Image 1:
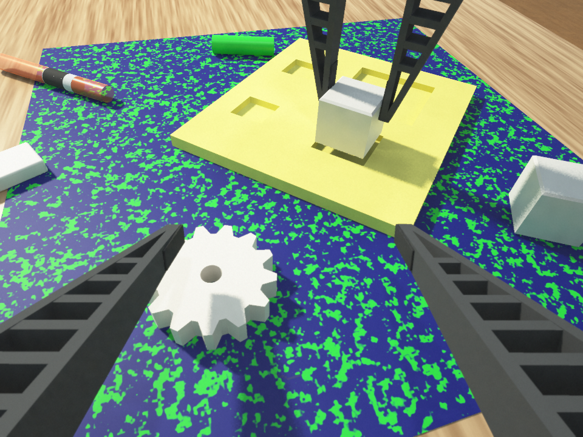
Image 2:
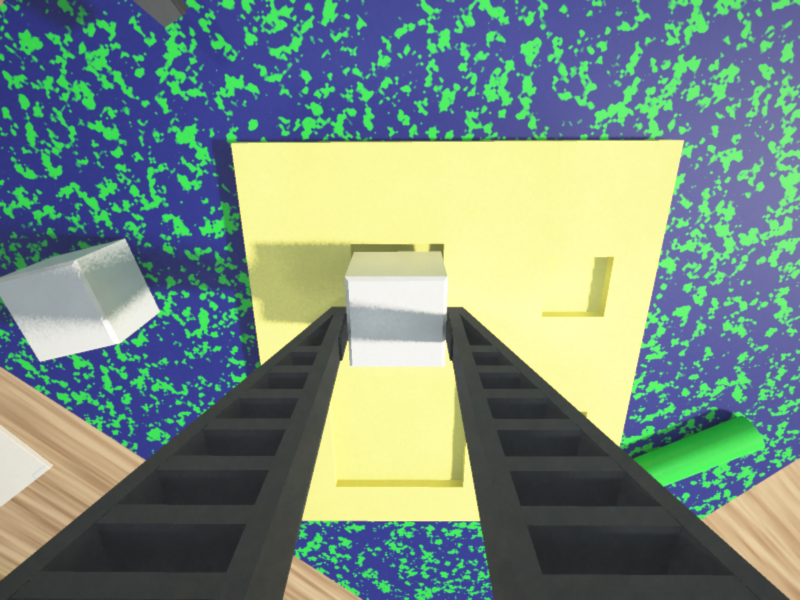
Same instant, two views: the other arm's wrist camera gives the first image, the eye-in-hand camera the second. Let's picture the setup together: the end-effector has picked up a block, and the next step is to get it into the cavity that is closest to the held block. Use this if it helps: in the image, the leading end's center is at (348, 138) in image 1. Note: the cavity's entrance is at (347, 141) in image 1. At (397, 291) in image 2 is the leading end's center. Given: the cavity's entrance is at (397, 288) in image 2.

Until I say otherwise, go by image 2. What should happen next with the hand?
It's lined up and straight, so slide it straight in.
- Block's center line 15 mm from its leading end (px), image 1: (353, 112)
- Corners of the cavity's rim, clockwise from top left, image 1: (334, 119), (383, 136), (363, 166), (310, 147)
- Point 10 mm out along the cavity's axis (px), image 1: (350, 124)
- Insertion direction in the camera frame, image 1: [-0.04, 0.68, 0.74]
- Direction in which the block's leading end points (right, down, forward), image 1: [-0.04, 0.68, 0.74]
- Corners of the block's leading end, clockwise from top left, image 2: (357, 254), (437, 253), (435, 326), (360, 326)
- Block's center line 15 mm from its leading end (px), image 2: (397, 310)
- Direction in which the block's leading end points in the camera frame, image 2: [0.01, -0.37, 0.93]
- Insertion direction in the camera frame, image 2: [0.01, -0.37, 0.93]
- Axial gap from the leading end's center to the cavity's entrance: 1.8 mm
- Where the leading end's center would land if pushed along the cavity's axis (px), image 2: (397, 289)
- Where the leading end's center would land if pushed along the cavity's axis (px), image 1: (348, 141)

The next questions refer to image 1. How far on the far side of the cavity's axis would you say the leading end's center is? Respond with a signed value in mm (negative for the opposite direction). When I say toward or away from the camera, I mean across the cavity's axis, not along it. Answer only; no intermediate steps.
+0.4
